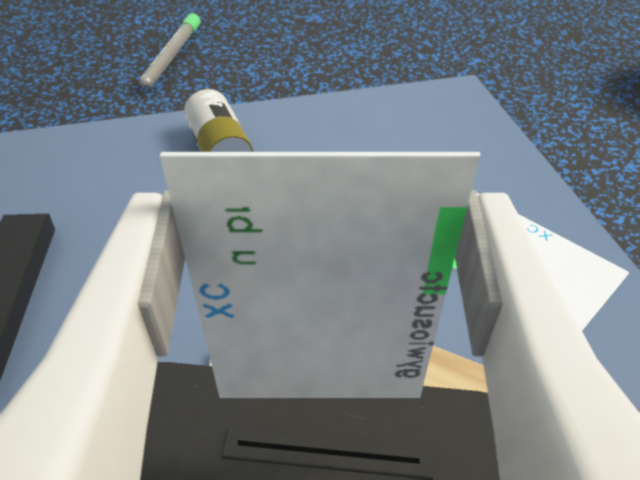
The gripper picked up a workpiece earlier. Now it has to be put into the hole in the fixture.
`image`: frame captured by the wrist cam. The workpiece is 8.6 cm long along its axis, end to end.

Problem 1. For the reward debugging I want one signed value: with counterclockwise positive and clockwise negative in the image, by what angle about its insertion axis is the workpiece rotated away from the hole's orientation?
5.9°

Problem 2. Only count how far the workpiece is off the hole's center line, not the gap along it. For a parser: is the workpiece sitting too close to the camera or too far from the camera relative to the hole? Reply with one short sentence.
It is too far from the camera.

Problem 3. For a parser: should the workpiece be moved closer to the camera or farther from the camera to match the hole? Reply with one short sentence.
It should be moved closer to the camera.

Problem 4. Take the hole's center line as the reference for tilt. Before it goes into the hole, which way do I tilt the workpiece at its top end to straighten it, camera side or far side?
Far side

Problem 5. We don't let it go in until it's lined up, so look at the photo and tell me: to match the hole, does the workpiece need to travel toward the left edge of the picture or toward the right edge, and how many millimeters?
Toward the right edge, 3 mm

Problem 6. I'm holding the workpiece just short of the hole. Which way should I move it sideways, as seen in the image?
Right.

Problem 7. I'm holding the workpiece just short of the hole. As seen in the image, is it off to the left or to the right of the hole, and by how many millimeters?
To the left, 3 mm
